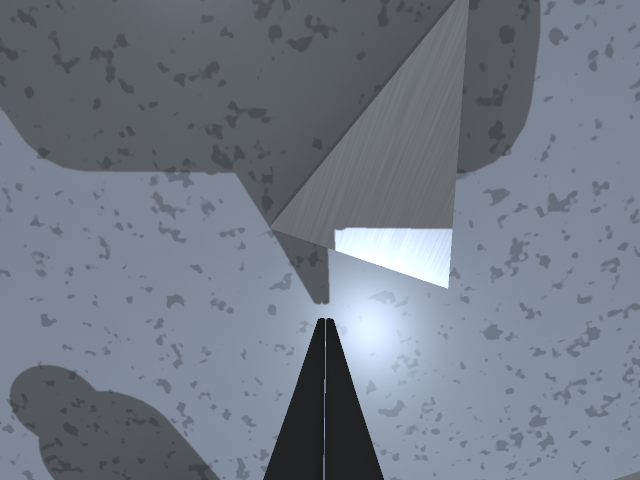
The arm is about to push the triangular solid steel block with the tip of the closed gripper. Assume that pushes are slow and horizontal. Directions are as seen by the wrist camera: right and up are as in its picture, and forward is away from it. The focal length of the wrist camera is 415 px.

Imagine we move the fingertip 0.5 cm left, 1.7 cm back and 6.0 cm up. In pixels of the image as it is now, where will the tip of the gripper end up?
[311, 155]

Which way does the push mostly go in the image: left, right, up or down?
up

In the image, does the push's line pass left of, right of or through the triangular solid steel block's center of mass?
Left of it

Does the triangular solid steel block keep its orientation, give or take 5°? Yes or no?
No

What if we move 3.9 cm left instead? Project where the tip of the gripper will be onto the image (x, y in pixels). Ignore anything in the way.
[221, 324]

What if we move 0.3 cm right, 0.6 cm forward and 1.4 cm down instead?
[333, 356]
